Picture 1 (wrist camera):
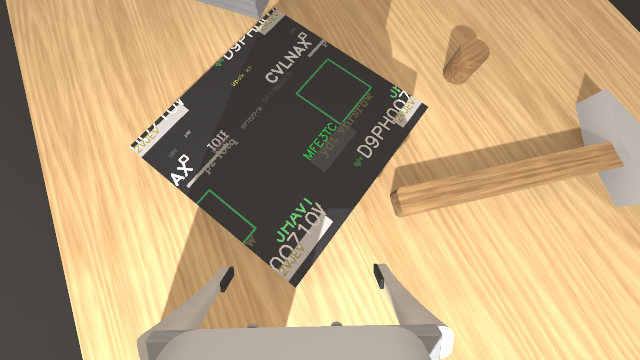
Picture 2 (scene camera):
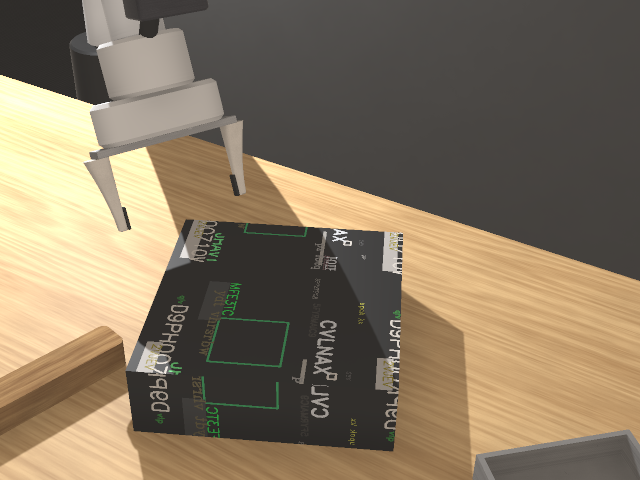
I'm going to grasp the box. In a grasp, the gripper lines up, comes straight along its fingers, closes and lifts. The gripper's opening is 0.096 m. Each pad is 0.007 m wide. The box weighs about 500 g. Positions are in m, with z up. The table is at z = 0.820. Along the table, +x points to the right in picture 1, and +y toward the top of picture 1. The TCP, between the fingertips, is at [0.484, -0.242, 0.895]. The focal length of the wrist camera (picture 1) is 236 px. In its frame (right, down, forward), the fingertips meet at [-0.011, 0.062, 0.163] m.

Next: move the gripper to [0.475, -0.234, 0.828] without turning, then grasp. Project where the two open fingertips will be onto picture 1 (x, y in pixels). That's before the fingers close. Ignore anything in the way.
[249, 252] and [348, 250]

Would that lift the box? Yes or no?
No

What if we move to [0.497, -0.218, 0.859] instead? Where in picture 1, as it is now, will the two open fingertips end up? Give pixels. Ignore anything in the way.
[266, 235] and [377, 233]

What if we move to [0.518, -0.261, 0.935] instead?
[270, 323] and [460, 318]

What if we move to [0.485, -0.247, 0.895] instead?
[235, 279] and [375, 276]

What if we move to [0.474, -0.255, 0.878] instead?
[227, 286] and [356, 284]
